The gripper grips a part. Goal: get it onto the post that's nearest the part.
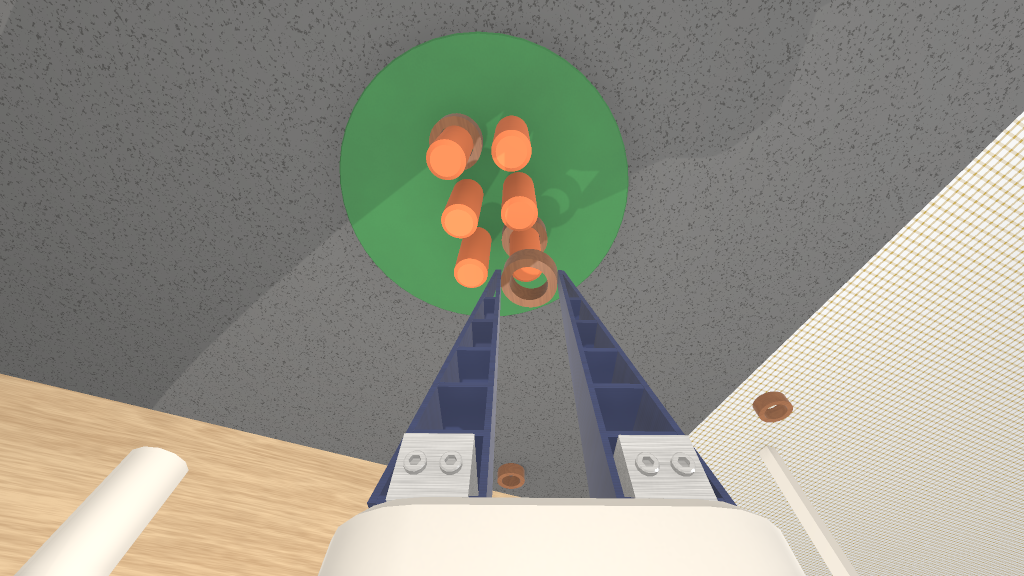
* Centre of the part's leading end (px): (530, 272)
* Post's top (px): (526, 269)
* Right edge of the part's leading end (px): (557, 272)
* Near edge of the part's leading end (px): (528, 248)
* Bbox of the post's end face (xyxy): [513, 257, 539, 280]
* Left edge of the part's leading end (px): (503, 273)
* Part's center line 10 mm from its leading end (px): (528, 283)
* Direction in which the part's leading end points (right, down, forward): [0.12, -0.53, 0.84]
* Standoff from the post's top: 5.3 mm
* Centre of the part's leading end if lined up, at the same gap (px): (526, 274)
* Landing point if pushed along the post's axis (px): (530, 267)
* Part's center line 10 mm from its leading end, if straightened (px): (531, 283)

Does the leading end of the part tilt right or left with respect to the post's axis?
Right

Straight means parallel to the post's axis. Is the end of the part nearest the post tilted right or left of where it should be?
right
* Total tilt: 6.8°
